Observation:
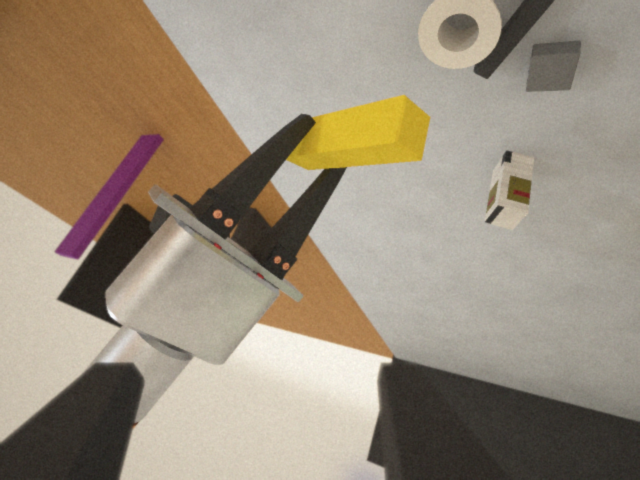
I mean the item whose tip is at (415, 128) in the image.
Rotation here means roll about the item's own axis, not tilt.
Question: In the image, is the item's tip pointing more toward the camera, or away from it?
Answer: toward

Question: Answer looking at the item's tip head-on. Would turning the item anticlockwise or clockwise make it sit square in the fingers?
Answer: clockwise

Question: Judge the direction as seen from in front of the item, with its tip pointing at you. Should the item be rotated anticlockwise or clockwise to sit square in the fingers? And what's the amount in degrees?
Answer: clockwise, 21°
